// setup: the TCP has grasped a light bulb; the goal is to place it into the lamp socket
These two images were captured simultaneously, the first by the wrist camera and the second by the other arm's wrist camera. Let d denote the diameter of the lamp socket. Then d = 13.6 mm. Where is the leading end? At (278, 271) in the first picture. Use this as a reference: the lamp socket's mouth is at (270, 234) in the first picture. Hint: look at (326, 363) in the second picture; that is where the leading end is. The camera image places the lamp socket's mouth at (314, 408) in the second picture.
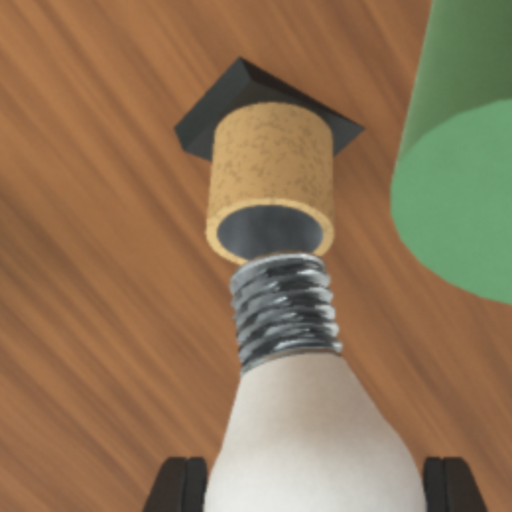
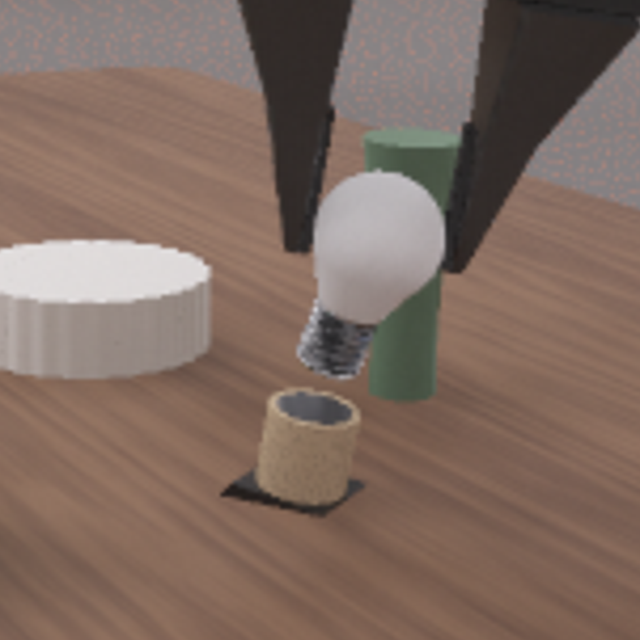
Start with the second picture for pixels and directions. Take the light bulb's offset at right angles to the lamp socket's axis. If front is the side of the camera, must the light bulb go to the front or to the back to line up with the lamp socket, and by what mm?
To the front, 4.0 mm.
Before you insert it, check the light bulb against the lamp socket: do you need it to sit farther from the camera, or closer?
Closer
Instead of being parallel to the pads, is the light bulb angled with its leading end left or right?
Left
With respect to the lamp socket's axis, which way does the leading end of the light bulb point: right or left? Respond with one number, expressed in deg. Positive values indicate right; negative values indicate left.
-11
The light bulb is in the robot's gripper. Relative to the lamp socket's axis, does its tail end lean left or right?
Right
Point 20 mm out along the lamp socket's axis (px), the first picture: (264, 393)
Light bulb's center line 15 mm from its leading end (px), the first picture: (298, 402)
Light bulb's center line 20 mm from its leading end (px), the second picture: (366, 266)
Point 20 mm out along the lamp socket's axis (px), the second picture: (334, 303)
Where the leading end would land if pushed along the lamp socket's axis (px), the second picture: (319, 400)
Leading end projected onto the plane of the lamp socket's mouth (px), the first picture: (279, 217)
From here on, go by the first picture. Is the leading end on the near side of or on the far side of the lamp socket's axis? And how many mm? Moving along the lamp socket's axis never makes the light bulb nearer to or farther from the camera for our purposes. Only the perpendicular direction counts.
Near side, 3.9 mm
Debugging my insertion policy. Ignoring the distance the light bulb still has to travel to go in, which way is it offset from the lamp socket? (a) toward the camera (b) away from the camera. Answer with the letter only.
a
